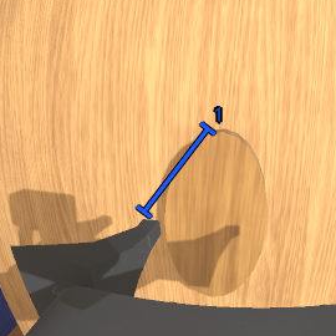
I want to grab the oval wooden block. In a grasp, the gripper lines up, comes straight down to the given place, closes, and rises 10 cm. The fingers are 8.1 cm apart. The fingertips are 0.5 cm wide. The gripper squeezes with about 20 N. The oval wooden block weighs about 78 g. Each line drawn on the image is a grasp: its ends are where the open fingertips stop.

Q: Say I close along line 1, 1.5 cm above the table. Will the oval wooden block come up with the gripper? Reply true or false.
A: false
